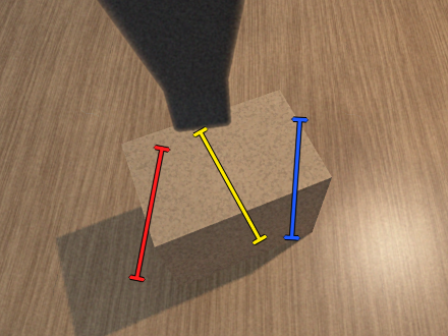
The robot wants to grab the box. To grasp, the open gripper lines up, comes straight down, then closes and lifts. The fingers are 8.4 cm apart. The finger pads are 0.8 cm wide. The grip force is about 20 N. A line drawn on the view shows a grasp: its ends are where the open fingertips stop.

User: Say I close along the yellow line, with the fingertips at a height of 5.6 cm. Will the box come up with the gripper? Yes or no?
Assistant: Yes
